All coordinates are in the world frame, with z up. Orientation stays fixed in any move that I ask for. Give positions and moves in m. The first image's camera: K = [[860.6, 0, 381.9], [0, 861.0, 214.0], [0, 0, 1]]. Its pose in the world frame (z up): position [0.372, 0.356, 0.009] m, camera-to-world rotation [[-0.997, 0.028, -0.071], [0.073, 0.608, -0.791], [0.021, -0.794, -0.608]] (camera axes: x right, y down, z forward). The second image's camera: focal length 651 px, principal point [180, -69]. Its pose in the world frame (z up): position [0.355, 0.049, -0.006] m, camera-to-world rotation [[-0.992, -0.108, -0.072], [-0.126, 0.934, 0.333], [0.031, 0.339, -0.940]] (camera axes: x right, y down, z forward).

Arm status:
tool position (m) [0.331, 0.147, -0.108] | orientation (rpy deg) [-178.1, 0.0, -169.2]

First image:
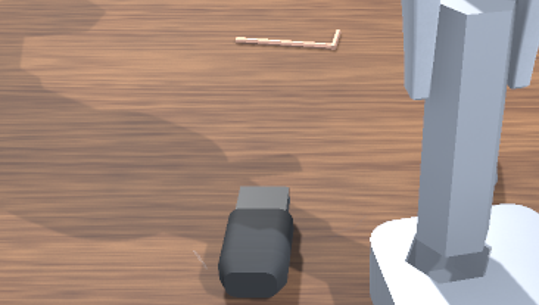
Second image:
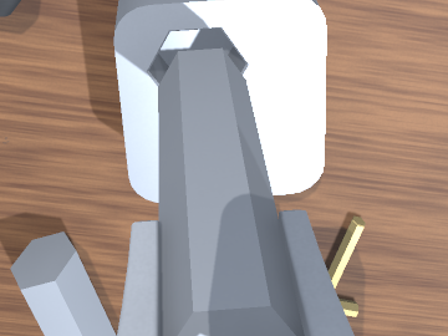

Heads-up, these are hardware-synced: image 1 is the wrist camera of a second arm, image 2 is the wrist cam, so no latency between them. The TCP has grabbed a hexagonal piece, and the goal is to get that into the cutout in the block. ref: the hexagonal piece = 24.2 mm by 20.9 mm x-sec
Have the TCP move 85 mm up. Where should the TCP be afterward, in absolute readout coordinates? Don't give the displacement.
[0.331, 0.147, -0.023]

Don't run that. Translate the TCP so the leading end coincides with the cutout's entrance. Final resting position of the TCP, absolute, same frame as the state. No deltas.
[0.332, 0.147, -0.116]
